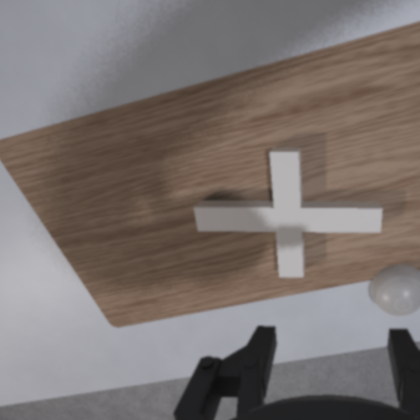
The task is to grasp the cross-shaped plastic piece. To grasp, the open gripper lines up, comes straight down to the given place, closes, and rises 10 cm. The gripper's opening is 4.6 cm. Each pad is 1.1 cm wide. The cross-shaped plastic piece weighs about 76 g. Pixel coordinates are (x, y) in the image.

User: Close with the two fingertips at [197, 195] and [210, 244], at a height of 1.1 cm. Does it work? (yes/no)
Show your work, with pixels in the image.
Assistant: Way in: clear.
The fingers overlap it by 0.4 cm from their tips.
Width at the pads: 2.2 cm
Once gripped, the pads press on it head-on.
Weight: about 76 g
Center of mass: [289, 216], 7.4 cm horizontally from the middle of where it's gripped
The pads can hold that.
Answer: yes
